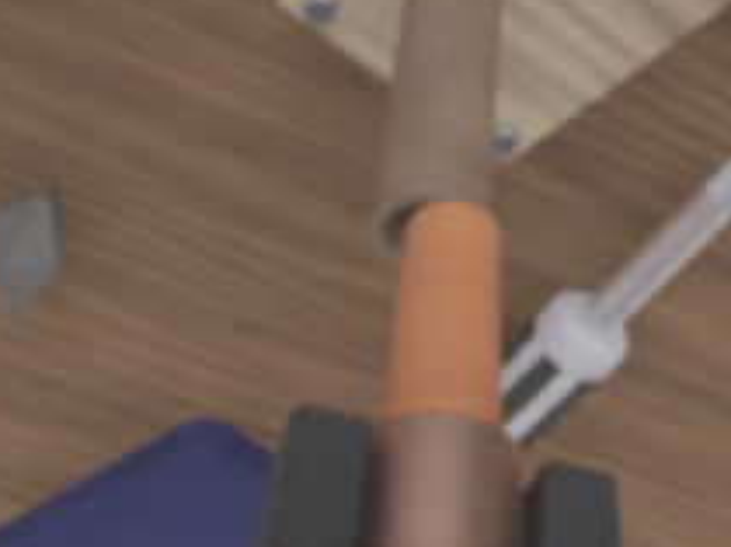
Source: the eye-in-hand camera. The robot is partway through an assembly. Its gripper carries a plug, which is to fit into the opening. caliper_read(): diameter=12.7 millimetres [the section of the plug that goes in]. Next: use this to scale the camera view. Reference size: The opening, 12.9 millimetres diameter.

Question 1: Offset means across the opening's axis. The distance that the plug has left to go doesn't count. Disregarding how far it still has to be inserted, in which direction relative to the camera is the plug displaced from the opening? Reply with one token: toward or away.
toward
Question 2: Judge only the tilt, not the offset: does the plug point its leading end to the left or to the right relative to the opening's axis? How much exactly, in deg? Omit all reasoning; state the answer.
left, 2°
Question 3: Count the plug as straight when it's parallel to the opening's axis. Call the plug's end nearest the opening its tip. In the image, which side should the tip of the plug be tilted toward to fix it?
Right
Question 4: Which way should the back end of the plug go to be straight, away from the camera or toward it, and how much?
Toward the camera, 2 degrees.
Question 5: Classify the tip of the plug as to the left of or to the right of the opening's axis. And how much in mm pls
right, 3.1 mm
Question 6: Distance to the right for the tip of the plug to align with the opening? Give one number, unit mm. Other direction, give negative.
-3.1
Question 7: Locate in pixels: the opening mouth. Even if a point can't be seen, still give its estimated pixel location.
(428, 235)
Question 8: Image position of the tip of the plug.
(452, 232)
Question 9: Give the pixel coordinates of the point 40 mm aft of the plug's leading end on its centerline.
(435, 538)
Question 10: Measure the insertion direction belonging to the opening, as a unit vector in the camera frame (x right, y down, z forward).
[0.11, -0.82, 0.56]
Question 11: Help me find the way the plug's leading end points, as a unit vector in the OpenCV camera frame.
[0.09, -0.84, 0.53]
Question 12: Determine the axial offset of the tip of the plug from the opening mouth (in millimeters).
10.1 mm
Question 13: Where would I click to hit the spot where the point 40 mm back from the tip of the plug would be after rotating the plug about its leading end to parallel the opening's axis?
(425, 530)
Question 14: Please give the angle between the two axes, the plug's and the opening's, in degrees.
3°
